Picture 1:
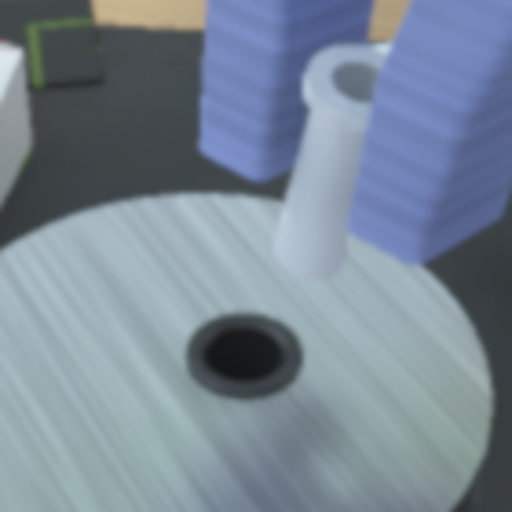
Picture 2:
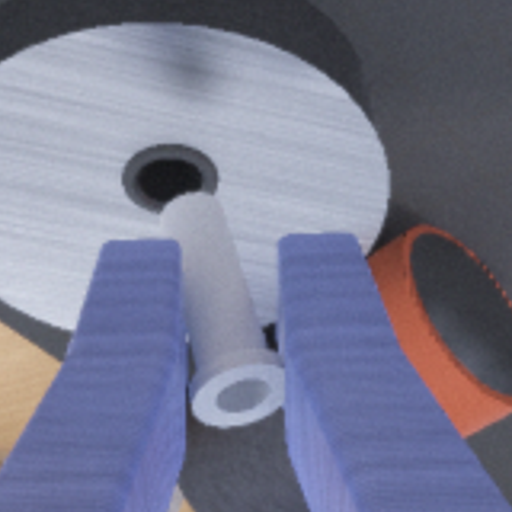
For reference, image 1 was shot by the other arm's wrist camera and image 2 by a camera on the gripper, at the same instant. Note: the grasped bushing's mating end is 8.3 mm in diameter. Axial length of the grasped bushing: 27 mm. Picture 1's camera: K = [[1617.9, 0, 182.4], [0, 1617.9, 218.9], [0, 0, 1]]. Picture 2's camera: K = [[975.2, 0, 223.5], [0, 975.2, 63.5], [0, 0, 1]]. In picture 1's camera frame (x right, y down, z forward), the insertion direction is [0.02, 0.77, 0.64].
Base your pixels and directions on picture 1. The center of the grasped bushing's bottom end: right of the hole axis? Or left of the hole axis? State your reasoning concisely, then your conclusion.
Tip at (309, 252), hole at (244, 349)
Gap along the axis ≈ 12.6 mm
Pushed straight in, it lands at (305, 332)
Its miss has a component of 61.0 px right
Scale that way ≈ 8.41 px/mm
Offset = 61.0 / 8.41 = 7.3 mm
=> right
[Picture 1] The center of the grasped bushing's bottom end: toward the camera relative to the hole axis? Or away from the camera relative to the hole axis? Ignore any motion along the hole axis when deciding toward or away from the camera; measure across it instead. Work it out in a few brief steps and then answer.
Picture 1: tip at (309, 252), hole at (244, 349)
Picture 2: tip at (191, 215), hole at (170, 184)
Let g be the gap along the axis, d the offset away from picture 1's camera, and s the offset to the right in picture 1
s ≈ 7.3 mm
In picture 1 it looks 11.3 mm out along the axis: 0.72 g + 0.7 d - 0.02 s = 11.3
In picture 2 it looks 4.0 mm out along the axis: 0.72 g - 0.5 d - 0.48 s = 4.0
Solving: g = 12.7 mm, d = 3.3 mm
=> away
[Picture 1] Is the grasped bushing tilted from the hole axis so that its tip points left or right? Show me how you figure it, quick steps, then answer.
Tip at (309, 252)
20 mm back along its center line: (346, 129)
If it were straight, that would be at (315, 110)
The difference has a component of 31.0 px right
At about 9.44 px/mm, that's 31.0 / 9.44 = 3.3 mm
Its back end leans asin(3.3 / 20) = 9° that way, so its tip points left
=> left
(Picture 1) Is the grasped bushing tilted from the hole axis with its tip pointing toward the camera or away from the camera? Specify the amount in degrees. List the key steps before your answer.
Tip at (309, 252)
20 mm back along its center line: (346, 129)
If it were straight, that would be at (315, 110)
The difference has a component of 14.5 px toward the camera
At about 5.56 px/mm, that's 14.5 / 5.56 = 2.6 mm
Its back end leans asin(2.6 / 20) = 7° that way, so its tip points away from the camera
=> 7° away
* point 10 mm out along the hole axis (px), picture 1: (244, 287)
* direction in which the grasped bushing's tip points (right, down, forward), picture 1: [-0.14, 0.66, 0.73]
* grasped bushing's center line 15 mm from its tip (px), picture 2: (218, 308)
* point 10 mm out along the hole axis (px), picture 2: (168, 237)
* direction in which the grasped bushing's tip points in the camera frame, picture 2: [-0.23, -0.61, 0.76]
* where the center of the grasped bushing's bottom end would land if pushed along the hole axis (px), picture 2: (191, 147)
